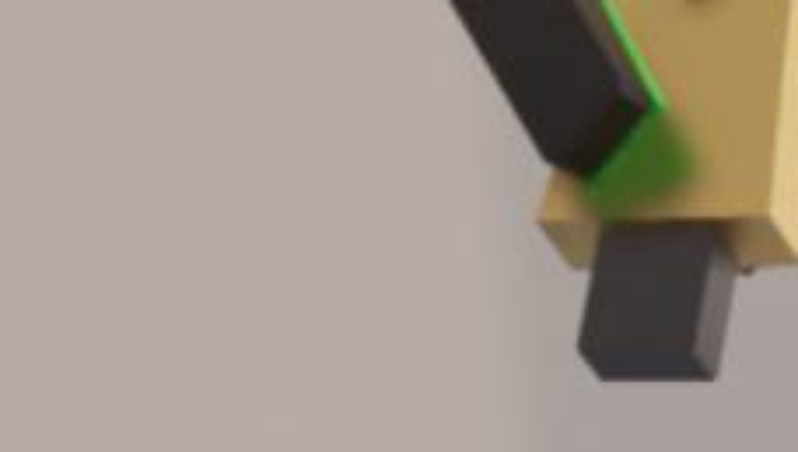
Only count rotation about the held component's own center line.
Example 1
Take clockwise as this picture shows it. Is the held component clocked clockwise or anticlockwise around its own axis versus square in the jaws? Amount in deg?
27° clockwise
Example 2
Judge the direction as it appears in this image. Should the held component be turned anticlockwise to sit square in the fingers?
Yes
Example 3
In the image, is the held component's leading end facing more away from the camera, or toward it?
Toward
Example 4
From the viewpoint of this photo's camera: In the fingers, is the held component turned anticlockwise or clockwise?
Clockwise
